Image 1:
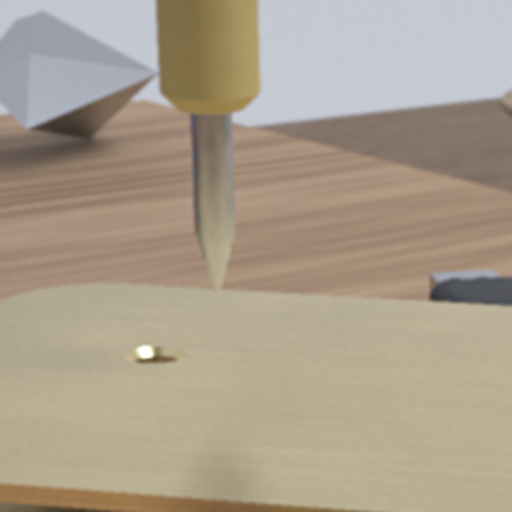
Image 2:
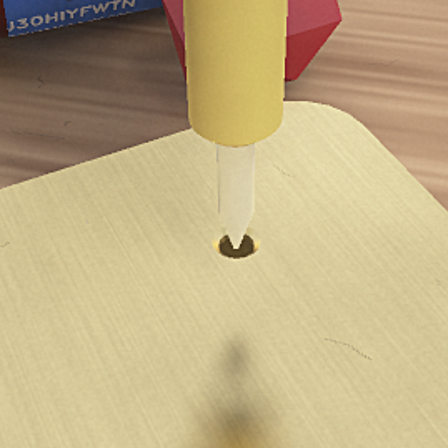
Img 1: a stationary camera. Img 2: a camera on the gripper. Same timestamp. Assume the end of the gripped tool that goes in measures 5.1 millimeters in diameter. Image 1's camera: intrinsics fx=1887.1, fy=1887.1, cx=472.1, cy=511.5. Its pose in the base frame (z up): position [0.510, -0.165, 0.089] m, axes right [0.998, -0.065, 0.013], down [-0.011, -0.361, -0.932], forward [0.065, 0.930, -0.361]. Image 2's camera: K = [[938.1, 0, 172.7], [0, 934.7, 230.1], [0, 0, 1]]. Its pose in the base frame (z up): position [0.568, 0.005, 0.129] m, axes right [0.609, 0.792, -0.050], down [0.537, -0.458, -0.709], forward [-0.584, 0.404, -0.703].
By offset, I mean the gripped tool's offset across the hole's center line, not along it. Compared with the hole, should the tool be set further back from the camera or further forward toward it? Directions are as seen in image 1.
Further back

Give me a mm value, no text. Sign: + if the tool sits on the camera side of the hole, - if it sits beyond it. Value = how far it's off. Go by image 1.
8

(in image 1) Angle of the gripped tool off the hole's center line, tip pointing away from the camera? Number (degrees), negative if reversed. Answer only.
0

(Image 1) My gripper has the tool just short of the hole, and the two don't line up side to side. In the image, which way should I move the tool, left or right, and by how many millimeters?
Left, 8 mm

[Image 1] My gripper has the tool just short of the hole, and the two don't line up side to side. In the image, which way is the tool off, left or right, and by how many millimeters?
Right, 8 mm

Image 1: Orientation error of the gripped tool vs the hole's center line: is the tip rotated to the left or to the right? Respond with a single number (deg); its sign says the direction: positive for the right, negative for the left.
0
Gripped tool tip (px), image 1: (217, 291)
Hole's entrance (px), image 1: (155, 354)
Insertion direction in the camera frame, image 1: [-0.01, 0.93, 0.36]
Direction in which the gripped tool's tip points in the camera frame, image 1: [-0.02, 0.93, 0.36]
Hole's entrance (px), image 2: (236, 241)
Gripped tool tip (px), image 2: (236, 247)
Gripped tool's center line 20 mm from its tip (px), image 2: (235, 143)
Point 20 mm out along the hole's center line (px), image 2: (235, 148)
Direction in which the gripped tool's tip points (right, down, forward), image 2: [0.05, 0.71, 0.70]
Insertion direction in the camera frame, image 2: [0.05, 0.71, 0.70]
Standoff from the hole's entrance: 10 mm
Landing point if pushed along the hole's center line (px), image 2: (236, 293)
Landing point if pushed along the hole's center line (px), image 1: (220, 371)
